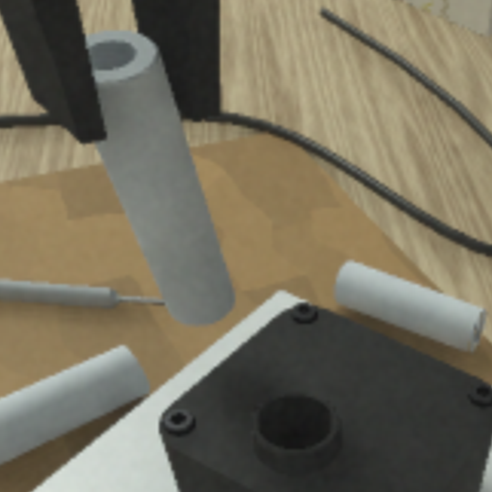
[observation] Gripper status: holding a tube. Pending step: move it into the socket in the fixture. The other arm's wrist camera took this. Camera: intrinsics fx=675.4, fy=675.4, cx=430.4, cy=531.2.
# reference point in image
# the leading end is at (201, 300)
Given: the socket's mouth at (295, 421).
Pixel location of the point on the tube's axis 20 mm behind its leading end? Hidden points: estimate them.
(170, 218)

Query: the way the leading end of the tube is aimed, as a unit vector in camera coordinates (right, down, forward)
[-0.02, 0.45, 0.89]

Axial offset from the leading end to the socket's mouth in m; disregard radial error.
0.0071 m

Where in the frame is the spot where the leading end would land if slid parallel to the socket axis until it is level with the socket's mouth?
(207, 328)

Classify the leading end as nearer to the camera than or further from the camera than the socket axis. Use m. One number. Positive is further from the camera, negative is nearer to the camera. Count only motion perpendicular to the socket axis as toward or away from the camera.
0.0307

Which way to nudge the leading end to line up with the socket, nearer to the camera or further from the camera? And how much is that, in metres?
0.0307 m nearer

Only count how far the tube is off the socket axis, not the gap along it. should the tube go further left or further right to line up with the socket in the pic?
further right

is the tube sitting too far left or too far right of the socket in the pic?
too far left

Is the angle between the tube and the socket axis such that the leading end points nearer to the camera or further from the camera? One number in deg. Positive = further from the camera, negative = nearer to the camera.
7

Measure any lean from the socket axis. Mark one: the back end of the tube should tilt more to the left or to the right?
right

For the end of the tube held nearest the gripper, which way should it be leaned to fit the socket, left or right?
right
